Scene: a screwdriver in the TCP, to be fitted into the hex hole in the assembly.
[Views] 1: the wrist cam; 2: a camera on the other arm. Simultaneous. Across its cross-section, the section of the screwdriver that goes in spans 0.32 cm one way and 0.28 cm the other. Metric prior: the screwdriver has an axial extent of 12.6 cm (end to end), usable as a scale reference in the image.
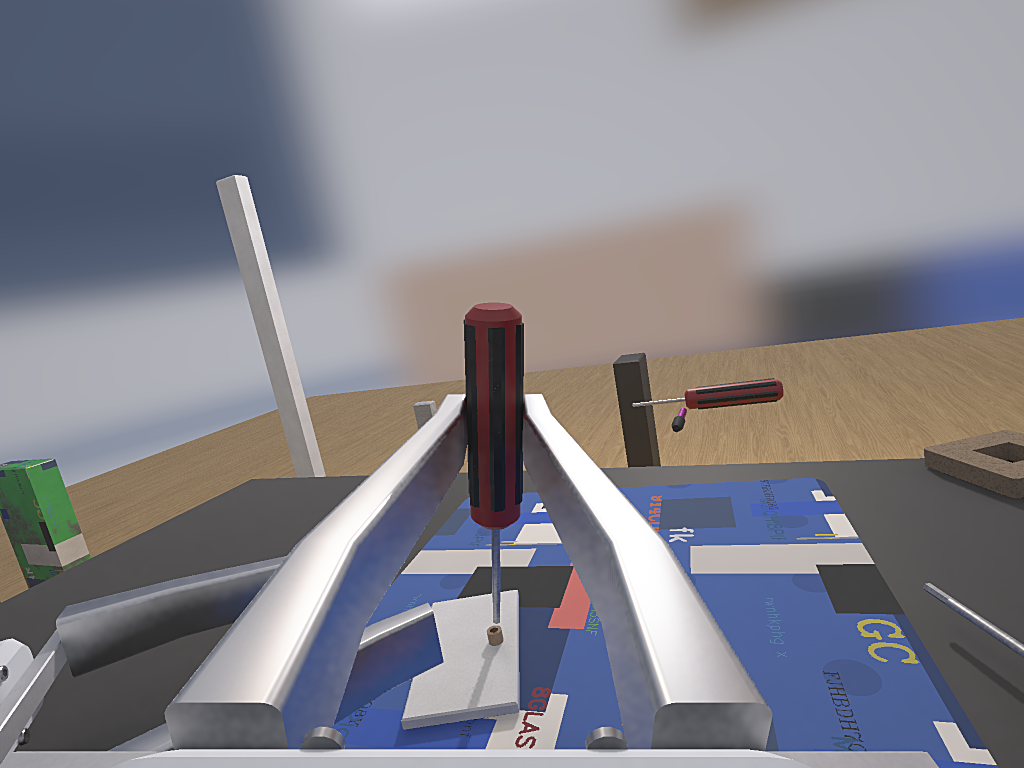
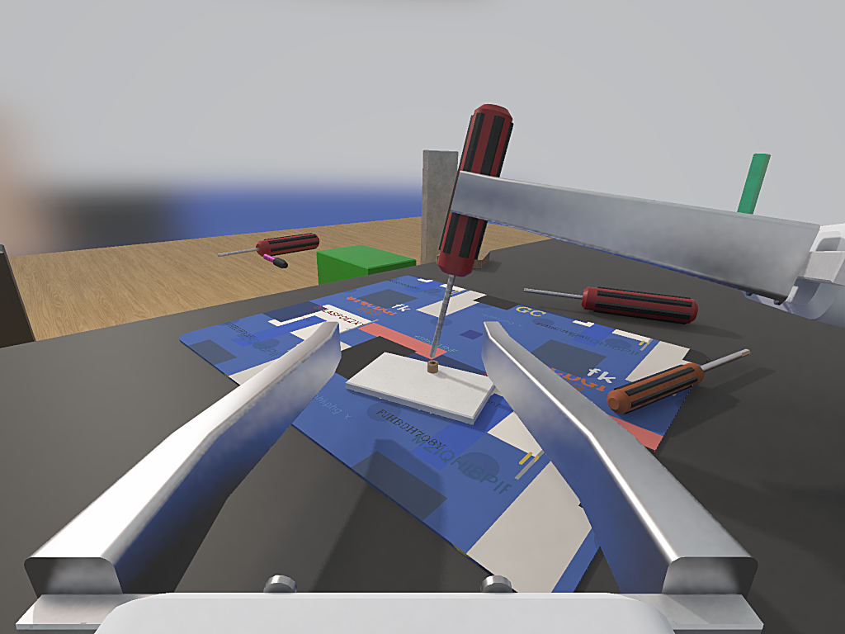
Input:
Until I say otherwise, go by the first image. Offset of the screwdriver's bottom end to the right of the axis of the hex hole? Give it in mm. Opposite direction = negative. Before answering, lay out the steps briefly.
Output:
Tip at [496, 621], hex hole at [493, 630]
Gap along the axis ≈ 2.6 mm
Pushed straight in, it lands at [497, 627]
Its miss has a component of 4.4 px to the right
Scale that way ≈ 2.54 px/mm
Offset = 4.4 / 2.54 = 1.7 mm
Answer: 1.7
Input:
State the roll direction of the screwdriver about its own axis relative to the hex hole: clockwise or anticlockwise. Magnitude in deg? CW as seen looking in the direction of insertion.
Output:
Hard to tell from this view: somewhere between 29 degrees clockwise and 11 degrees anticlockwise. A closer look or another angle would help.
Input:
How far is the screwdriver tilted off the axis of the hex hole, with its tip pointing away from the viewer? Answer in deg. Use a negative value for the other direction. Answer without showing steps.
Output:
10
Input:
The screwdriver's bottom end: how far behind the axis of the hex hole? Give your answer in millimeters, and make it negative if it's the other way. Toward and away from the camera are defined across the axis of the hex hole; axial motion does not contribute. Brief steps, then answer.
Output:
The first image: tip at [496, 621], hex hole at [493, 630]
The second image: tip at [431, 356], hex hole at [432, 362]
Let g be the gap along the axis, d the offset away from the first image's camera, and s the offset to the right in the first image
s ≈ 1.7 mm
In the first image it looks 2.8 mm out along the axis: 0.83 g + 0.56 d = 2.8
In the second image it looks -0.7 mm across the axis (right is positive): -0.97 d + 0.23 s = -0.7
Solving: g = 2.6 mm, d = 1.1 mm
Answer: 1.1
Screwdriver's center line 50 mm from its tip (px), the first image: [495, 512]
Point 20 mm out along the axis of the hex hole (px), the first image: [484, 584]
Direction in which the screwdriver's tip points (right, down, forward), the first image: [0.00, 0.94, 0.33]
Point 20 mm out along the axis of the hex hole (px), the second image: [434, 328]
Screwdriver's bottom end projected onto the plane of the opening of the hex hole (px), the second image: [431, 361]
